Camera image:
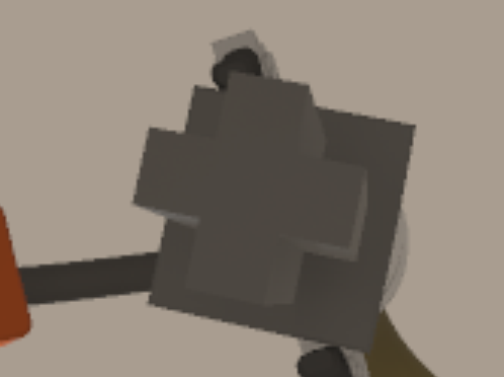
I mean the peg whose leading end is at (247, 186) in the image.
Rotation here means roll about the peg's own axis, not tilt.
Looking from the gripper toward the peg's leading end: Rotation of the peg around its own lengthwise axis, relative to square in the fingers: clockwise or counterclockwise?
Counterclockwise

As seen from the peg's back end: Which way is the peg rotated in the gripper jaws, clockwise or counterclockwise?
Counterclockwise

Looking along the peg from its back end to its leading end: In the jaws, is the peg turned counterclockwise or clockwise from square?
Counterclockwise

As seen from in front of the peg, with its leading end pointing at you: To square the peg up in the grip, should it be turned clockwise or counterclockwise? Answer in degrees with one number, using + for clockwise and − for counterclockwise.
-28.3
